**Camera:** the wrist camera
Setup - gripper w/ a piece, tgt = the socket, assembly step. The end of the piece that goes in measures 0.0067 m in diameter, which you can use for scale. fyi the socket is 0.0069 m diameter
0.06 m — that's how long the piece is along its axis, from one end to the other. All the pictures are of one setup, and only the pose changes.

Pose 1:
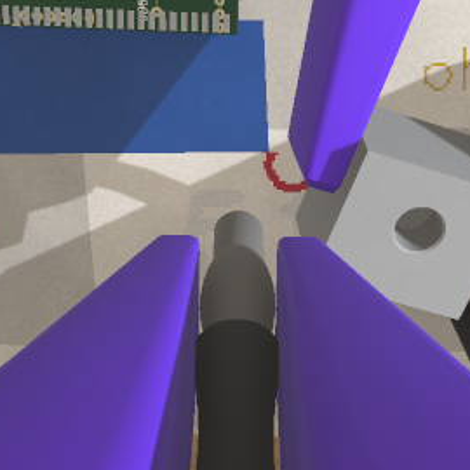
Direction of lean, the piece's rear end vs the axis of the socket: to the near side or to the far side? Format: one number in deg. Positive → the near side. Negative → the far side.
-1.9
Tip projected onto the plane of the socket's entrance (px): (238, 228)
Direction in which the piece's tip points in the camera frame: [0.02, -0.51, 0.86]

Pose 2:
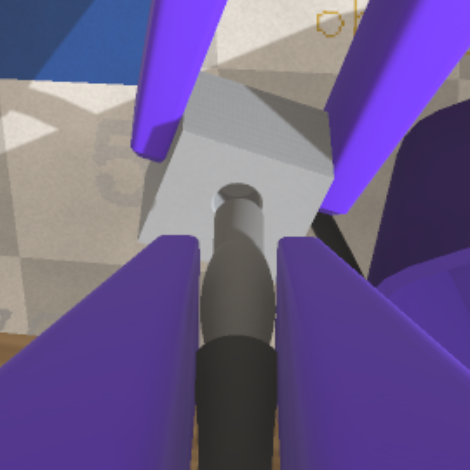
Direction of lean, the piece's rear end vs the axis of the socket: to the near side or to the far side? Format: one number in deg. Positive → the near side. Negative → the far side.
-4.5
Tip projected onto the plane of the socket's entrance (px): (239, 167)
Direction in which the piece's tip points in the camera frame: [0.02, -0.63, 0.78]

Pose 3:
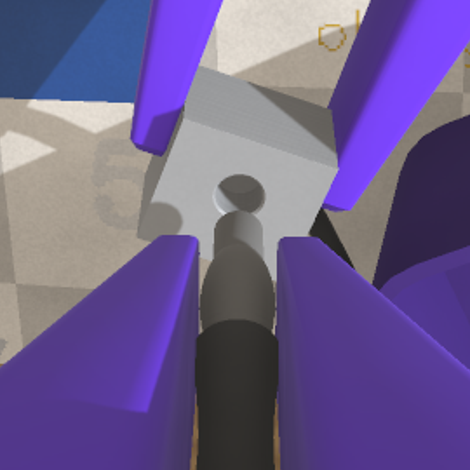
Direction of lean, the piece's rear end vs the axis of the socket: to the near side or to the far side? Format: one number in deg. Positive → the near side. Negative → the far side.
0.0
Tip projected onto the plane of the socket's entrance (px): (239, 196)
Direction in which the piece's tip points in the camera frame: [0.02, -0.51, 0.86]

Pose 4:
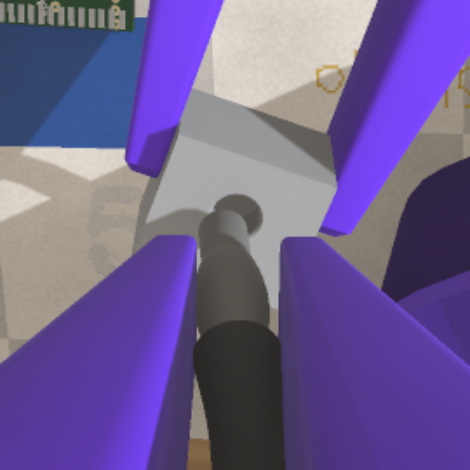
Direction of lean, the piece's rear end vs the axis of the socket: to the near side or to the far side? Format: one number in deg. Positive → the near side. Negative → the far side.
-5.6
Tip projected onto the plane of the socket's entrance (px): (222, 218)
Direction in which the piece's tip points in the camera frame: [-0.06, -0.52, 0.85]
